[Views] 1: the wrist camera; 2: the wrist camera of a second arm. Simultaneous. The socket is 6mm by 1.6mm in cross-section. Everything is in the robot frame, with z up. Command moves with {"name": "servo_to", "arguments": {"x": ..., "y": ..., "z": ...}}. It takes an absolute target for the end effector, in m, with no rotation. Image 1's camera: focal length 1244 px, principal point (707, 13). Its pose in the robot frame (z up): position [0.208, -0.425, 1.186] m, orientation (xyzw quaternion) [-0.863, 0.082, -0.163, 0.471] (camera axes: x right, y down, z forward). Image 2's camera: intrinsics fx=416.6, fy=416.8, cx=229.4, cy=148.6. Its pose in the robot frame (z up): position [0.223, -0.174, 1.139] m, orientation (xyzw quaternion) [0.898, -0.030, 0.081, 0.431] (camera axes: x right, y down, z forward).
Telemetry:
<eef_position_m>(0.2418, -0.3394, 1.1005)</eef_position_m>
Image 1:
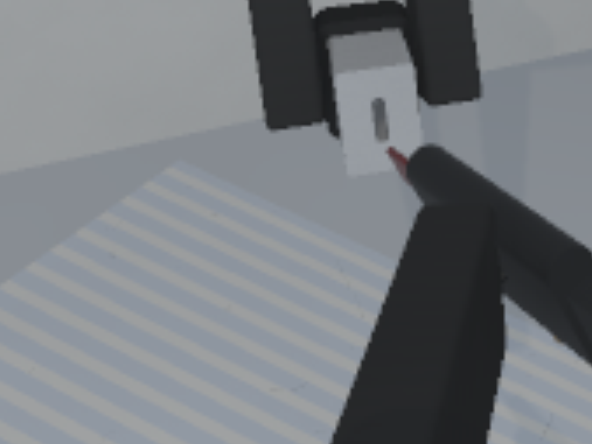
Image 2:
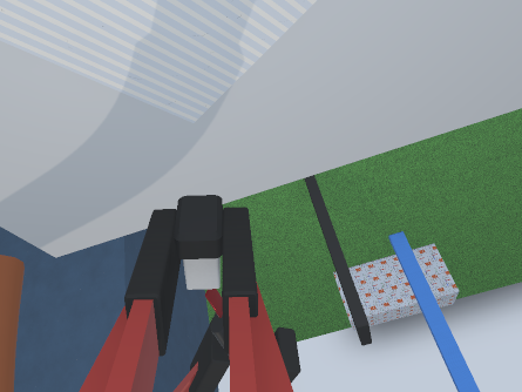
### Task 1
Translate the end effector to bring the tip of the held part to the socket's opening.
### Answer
{"name": "servo_to", "arguments": {"x": 0.2409, "y": -0.3282, "z": 1.0984}}
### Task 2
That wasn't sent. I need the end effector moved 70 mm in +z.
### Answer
{"name": "servo_to", "arguments": {"x": 0.2418, "y": -0.3394, "z": 1.1705}}
